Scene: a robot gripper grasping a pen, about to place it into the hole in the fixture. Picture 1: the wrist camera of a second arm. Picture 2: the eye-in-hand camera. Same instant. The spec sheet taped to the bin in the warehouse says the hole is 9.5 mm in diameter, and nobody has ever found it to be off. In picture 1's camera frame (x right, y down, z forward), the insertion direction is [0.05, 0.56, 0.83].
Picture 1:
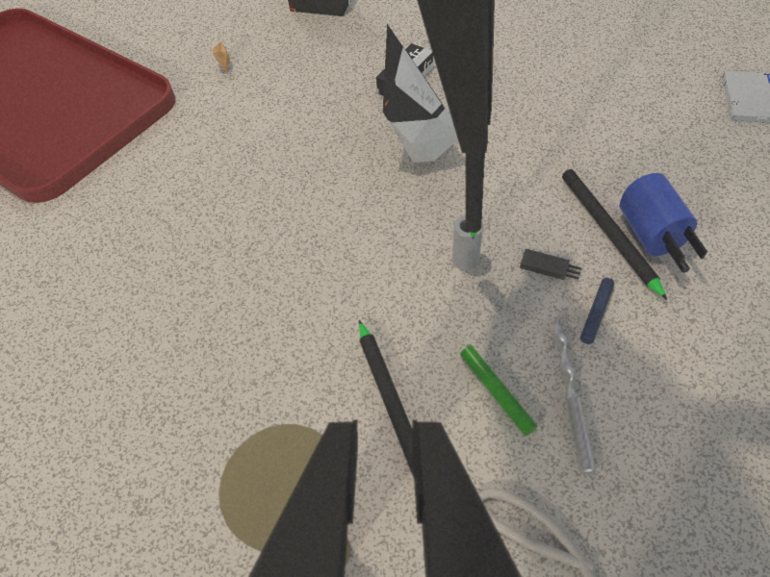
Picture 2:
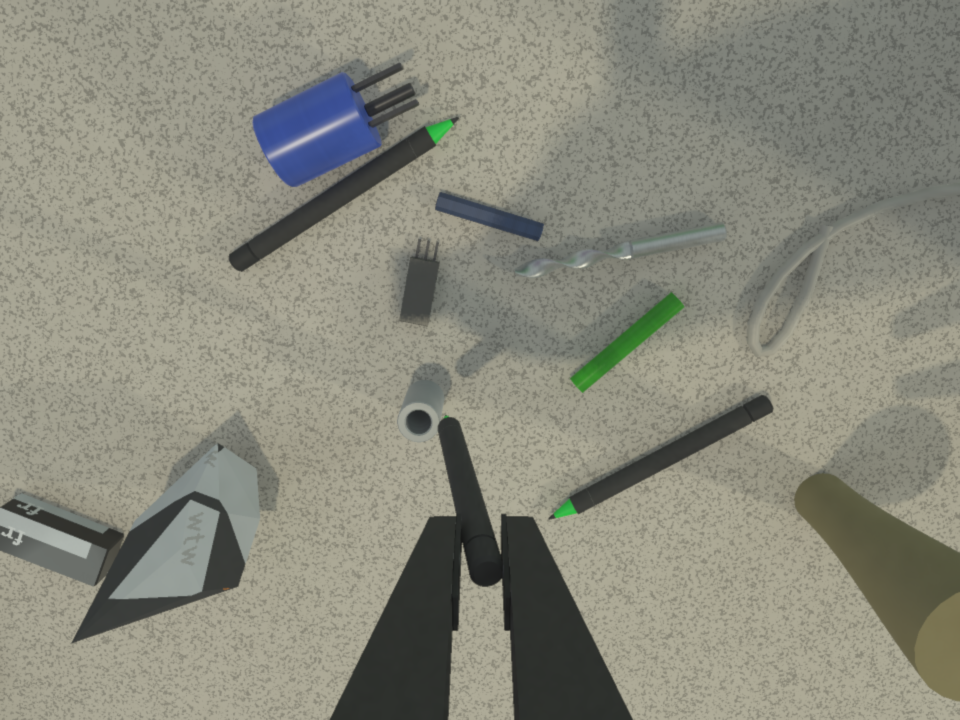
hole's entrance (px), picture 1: (468, 225)
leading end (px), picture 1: (473, 238)
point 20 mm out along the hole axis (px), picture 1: (471, 200)
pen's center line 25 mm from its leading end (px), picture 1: (473, 212)
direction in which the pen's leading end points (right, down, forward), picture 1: [0.11, 0.44, 0.89]
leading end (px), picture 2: (445, 415)
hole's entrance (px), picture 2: (418, 422)
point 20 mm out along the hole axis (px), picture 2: (413, 441)
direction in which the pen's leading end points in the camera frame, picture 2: [-0.14, -0.28, 0.95]
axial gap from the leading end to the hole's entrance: 0.21 cm
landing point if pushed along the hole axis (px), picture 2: (446, 414)
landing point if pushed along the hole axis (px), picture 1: (472, 240)
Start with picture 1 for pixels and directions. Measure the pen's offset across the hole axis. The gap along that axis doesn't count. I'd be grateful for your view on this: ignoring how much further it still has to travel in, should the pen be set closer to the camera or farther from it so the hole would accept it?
farther
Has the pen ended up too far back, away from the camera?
No
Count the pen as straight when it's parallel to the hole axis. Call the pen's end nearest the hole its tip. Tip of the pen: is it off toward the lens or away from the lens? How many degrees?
Away from the lens, 8°
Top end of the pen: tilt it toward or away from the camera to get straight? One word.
away
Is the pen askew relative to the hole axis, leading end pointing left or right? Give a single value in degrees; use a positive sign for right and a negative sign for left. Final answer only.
+2
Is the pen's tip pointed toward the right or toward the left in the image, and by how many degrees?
Toward the right, 2°
